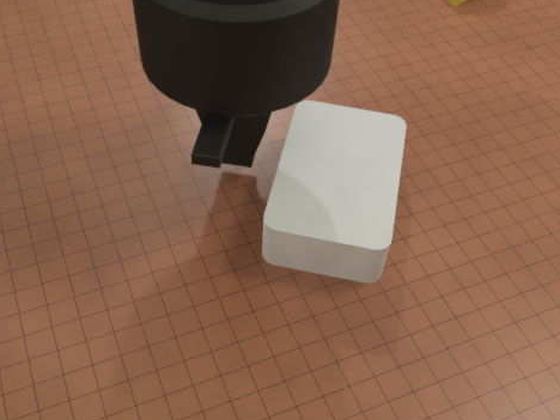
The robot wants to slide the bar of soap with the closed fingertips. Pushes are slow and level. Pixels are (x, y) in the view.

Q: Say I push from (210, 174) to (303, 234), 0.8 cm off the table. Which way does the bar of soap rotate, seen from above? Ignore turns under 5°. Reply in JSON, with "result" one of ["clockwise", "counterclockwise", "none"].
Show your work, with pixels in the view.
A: In the view, it goes mostly right.
The center of mass is at (336, 186). Projected to the push's height, it's at (335, 193).
The push's line passes below the center of mass.
Pushing right, below the center of mass, turns it counterclockwise.
Answer: {"result": "counterclockwise"}
